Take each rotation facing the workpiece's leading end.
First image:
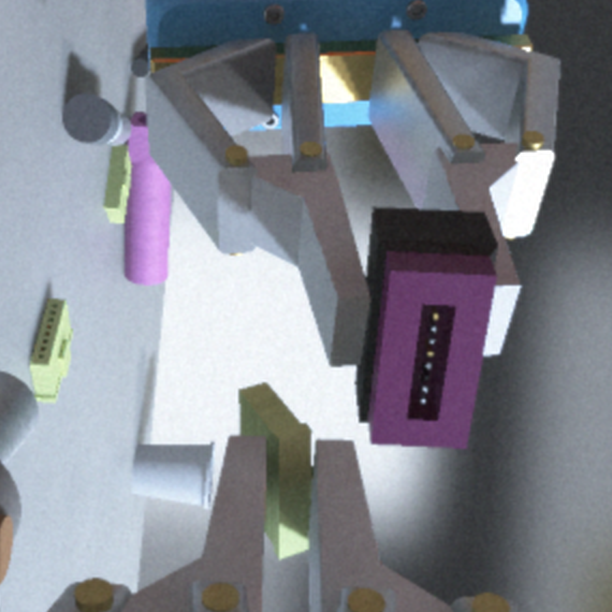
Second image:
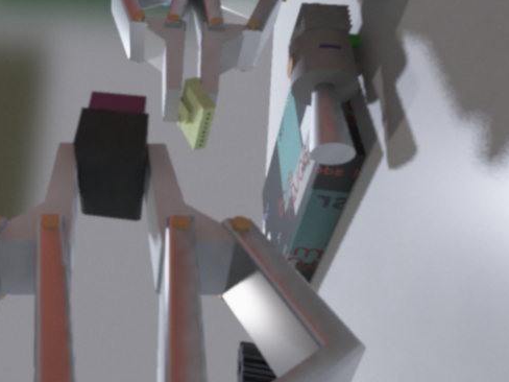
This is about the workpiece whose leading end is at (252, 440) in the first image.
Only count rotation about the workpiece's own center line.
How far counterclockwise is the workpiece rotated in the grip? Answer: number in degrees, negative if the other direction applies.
-3
